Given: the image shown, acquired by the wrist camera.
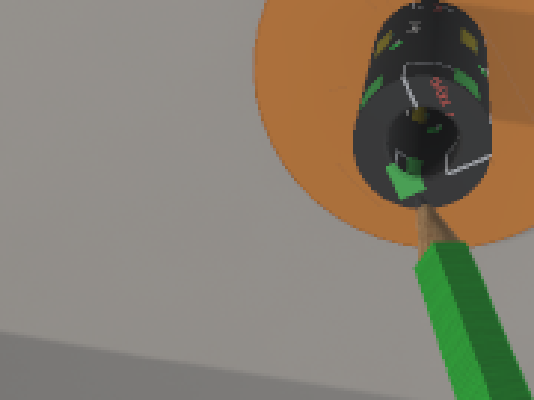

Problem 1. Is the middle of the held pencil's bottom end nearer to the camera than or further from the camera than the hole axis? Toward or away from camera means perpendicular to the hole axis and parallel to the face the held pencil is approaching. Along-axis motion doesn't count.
nearer

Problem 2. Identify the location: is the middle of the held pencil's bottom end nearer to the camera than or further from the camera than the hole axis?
nearer

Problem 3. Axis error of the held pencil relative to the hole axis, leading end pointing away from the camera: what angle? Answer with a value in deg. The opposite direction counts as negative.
-0.6

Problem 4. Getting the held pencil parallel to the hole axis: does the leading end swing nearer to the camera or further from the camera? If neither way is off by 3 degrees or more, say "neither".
neither

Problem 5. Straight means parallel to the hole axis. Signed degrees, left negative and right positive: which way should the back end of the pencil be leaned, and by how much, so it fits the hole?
-11.7°

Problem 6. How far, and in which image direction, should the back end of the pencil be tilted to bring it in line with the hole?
11.7° to the left

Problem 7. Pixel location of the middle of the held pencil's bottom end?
[420, 197]

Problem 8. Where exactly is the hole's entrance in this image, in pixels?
[422, 143]

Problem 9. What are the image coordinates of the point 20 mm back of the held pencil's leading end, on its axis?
[446, 268]

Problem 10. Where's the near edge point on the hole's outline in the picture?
[425, 108]

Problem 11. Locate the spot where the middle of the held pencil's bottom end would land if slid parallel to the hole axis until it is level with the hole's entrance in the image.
[425, 123]

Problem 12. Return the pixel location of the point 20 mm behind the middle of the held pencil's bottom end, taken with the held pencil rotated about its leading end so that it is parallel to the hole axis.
[415, 266]
